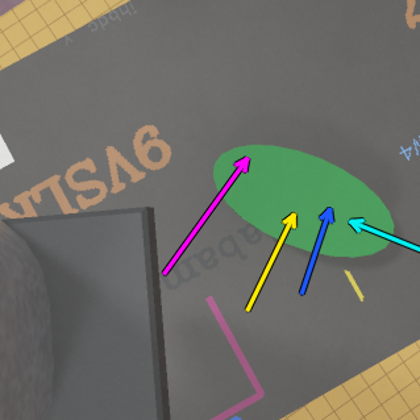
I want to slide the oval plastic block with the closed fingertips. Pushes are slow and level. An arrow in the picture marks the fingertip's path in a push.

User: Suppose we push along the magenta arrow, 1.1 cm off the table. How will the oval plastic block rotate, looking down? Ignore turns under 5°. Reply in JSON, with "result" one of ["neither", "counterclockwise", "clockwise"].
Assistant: {"result": "clockwise"}

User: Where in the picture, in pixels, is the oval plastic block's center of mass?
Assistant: (300, 201)

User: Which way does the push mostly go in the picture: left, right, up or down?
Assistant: up
